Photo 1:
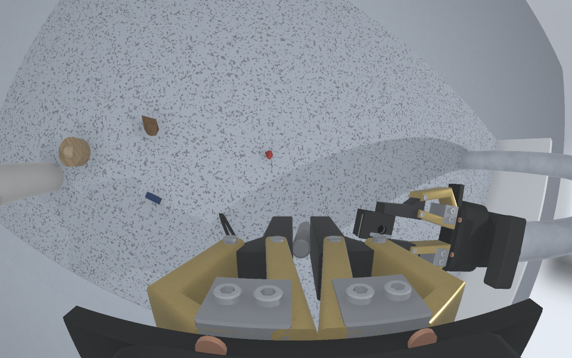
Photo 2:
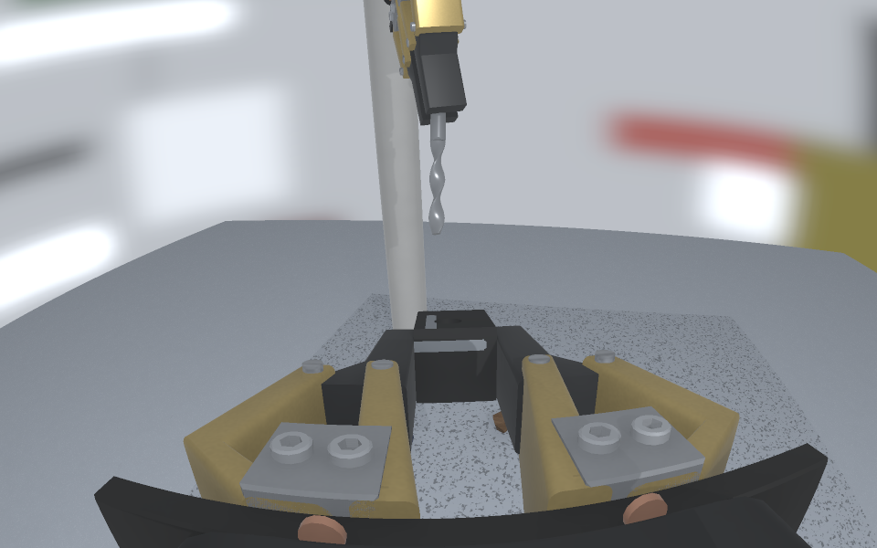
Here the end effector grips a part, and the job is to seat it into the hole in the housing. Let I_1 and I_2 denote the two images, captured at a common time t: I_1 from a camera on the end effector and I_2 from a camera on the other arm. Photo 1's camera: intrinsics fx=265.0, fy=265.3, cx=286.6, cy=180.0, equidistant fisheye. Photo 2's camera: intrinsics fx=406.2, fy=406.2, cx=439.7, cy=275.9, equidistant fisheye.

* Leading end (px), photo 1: [304, 225]
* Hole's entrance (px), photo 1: [382, 229]
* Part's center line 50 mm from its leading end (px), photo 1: [302, 237]
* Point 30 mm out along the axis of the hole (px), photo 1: [397, 237]
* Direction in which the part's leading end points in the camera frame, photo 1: [0.08, 0.06, 0.99]
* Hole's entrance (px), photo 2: [447, 321]
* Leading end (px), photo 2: [436, 234]
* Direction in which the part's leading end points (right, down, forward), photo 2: [-0.01, 1.00, -0.03]
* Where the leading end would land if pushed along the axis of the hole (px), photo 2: [437, 291]
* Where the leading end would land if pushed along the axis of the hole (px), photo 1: [301, 220]
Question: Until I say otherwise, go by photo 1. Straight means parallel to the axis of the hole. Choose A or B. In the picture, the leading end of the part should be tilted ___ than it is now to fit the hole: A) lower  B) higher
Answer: B
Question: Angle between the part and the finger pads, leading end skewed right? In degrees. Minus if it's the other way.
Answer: 4
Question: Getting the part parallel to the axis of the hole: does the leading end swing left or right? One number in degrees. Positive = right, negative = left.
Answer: -6
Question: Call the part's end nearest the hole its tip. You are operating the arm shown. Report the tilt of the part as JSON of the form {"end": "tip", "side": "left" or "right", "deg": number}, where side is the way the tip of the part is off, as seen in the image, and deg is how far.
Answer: {"end": "tip", "side": "right", "deg": 6}
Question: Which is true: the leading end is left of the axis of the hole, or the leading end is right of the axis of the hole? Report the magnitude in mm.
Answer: Left, 67 mm
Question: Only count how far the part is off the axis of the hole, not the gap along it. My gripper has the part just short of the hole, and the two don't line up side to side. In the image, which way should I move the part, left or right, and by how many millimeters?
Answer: Right, 67 mm
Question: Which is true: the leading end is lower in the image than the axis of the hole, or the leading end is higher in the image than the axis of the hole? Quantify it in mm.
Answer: Higher, 10 mm
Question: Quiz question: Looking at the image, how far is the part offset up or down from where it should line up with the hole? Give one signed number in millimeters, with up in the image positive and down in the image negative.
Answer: +10 mm
